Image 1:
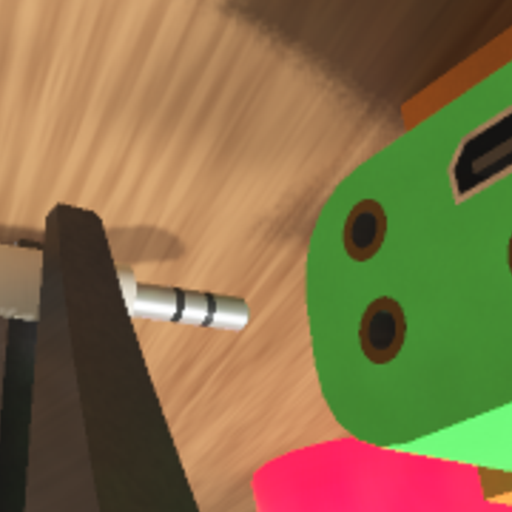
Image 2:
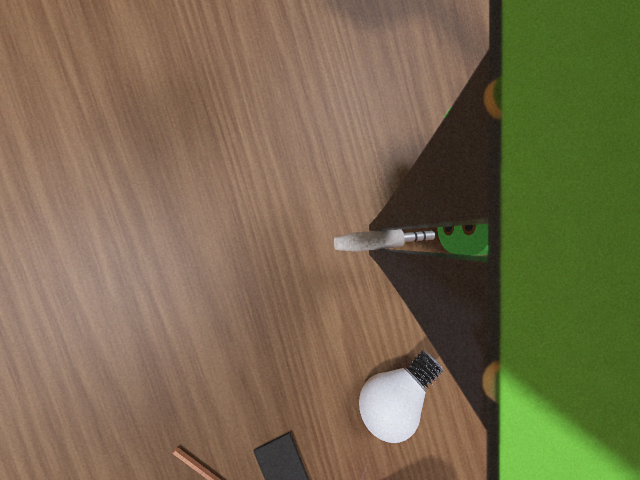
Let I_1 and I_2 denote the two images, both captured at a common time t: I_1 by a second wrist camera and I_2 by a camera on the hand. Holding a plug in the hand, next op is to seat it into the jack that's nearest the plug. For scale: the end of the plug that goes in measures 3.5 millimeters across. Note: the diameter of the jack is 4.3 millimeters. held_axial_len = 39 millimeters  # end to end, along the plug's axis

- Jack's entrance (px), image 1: (382,330)
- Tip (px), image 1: (242,314)
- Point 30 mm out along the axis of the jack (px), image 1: (139,273)
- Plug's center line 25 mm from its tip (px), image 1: (18,282)
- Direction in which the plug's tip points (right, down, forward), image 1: [0.93, 0.19, 0.31]
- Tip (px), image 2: (433,235)
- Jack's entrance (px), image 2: (468,226)
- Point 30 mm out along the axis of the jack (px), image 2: (397,224)
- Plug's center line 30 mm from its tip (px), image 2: (358,241)
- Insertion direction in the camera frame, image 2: [0.98, 0.00, 0.18]
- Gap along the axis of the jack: 15.3 mm
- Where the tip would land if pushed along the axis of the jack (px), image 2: (468,235)
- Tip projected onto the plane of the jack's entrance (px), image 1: (359,340)
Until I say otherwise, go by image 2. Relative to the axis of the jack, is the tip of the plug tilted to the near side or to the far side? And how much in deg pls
Far side, 2.1°
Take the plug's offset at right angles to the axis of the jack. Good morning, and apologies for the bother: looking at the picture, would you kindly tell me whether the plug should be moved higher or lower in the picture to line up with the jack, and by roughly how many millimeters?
Higher, by 3.6 mm
